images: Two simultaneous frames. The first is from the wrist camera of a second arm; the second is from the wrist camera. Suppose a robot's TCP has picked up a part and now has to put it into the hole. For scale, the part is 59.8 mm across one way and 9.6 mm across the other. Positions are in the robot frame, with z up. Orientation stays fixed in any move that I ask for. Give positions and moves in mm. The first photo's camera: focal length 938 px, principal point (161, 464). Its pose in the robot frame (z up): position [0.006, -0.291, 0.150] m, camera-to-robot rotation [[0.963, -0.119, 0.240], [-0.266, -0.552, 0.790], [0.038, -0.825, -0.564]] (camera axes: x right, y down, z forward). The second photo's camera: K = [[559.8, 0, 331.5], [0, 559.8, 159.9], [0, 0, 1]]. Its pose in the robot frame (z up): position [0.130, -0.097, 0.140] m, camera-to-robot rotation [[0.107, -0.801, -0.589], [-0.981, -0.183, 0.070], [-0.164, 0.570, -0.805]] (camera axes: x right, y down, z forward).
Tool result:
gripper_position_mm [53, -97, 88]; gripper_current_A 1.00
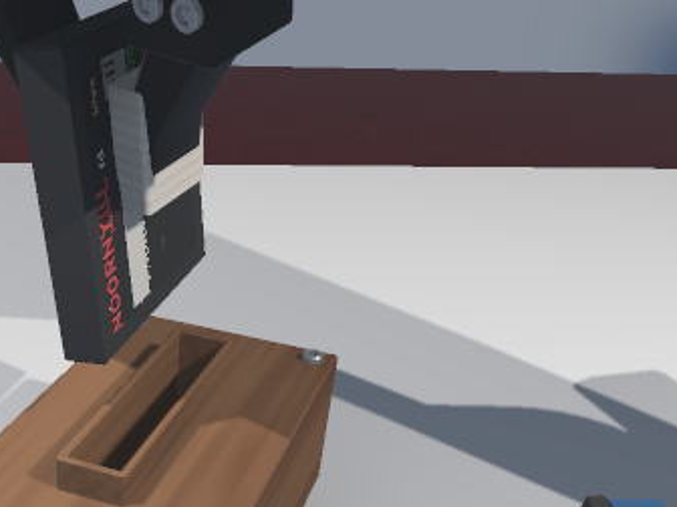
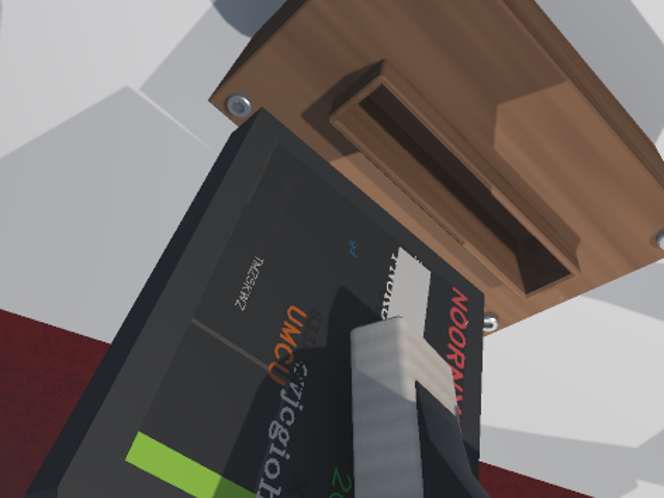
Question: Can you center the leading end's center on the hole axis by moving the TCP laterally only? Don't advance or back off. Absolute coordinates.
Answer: [51, -116, 88]
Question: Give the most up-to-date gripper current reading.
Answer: 1.00 A
